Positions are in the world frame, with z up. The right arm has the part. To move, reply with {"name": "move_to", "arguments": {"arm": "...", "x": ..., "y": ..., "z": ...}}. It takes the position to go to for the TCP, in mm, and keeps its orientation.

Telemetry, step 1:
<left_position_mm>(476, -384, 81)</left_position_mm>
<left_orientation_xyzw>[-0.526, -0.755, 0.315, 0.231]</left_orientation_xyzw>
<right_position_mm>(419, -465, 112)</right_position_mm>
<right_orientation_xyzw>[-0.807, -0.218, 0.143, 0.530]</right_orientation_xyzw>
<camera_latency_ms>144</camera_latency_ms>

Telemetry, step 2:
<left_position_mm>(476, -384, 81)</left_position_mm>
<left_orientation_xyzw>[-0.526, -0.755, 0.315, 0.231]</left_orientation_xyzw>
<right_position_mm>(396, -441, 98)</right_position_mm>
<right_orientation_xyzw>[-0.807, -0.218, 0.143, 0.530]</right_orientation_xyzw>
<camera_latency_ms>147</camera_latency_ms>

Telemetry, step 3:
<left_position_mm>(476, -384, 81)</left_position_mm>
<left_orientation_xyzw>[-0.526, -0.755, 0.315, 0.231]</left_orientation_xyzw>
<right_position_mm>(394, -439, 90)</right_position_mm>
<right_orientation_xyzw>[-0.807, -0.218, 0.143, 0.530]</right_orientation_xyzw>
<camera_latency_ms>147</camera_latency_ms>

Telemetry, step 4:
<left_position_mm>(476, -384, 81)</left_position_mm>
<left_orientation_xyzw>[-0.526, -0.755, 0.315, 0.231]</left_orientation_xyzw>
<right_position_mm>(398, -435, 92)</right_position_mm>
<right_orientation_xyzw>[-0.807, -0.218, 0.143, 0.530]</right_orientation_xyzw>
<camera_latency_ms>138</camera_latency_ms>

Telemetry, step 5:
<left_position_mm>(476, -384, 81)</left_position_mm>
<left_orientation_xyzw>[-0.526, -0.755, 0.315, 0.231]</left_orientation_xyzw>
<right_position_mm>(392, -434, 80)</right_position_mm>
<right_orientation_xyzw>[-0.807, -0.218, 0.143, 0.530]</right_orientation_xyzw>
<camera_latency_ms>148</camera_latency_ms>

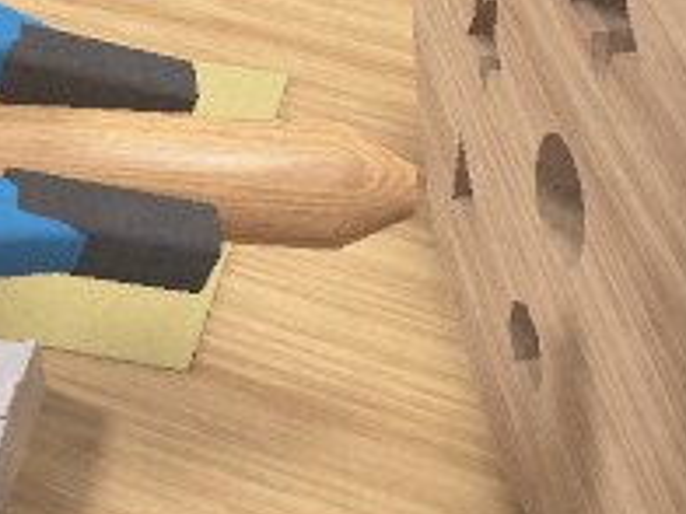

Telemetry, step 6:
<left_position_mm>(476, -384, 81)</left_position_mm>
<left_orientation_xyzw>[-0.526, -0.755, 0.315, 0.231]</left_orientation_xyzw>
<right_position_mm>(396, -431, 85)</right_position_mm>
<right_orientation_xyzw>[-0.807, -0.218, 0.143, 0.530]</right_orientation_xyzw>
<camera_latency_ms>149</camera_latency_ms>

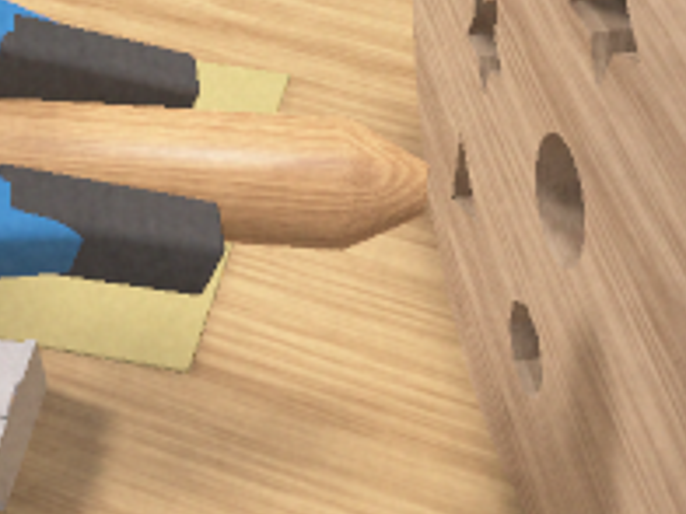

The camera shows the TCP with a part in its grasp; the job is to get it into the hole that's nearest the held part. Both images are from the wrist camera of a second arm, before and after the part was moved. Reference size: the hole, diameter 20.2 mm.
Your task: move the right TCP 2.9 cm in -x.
{"name": "move_to", "arguments": {"arm": "right", "x": 367, "y": -431, "z": 85}}
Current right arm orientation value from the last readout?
[-0.807, -0.218, 0.143, 0.530]
